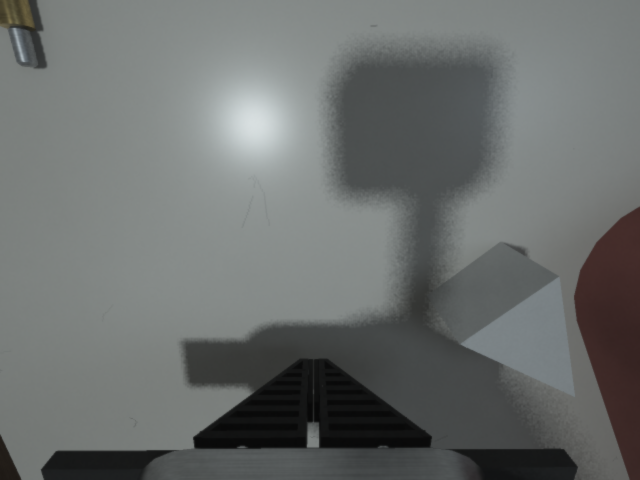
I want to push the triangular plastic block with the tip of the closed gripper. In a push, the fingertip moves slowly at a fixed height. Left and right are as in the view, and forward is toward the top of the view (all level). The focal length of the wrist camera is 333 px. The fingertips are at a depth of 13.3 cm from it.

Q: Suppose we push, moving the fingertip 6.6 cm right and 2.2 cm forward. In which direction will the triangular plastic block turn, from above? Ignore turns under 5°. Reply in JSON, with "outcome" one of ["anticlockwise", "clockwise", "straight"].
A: {"outcome": "clockwise"}

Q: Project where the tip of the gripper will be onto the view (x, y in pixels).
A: (486, 317)

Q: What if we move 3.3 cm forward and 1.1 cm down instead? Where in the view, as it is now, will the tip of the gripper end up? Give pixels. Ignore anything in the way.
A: (313, 280)

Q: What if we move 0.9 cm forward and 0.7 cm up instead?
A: (313, 358)

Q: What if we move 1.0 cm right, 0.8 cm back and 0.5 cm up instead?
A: (338, 391)

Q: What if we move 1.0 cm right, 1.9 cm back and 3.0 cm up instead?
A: (342, 475)

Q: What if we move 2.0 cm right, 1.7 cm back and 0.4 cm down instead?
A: (361, 394)

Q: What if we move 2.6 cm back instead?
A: (314, 419)
